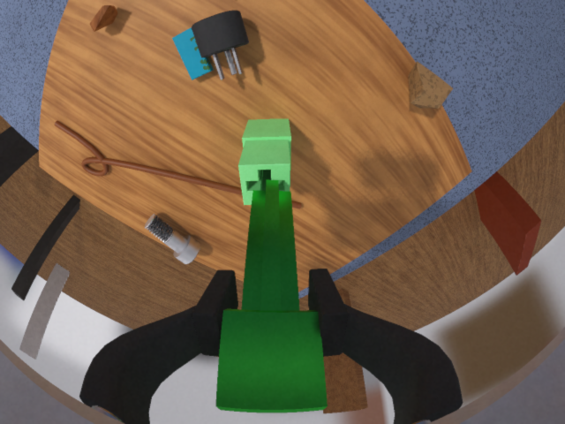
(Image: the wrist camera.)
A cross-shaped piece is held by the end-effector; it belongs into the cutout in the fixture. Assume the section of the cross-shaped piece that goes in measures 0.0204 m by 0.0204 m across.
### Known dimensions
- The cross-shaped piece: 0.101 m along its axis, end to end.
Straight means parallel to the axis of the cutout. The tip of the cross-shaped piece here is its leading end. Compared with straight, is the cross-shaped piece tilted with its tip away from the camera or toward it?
It's tilted with its tip toward the camera.
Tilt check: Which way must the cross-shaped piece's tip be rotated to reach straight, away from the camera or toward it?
The tip must be rotated 2° away from the camera.
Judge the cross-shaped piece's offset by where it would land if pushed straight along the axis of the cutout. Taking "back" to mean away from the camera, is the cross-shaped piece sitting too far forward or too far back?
too far back
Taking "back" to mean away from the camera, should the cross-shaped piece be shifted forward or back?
forward
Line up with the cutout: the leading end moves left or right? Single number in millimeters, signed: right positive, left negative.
-3.7
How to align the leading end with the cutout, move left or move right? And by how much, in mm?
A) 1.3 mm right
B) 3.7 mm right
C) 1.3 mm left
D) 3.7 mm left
D
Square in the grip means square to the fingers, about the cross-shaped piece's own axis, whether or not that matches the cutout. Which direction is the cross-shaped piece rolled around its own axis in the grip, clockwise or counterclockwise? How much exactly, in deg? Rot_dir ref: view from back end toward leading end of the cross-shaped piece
clockwise, 4 deg
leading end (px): [271, 195]
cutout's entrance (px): [265, 186]
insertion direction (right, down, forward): [-0.02, -0.66, 0.75]
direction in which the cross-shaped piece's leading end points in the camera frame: [-0.02, -0.69, 0.72]
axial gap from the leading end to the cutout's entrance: 4.4 mm
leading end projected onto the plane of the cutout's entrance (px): [271, 190]
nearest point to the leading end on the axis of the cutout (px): [265, 190]
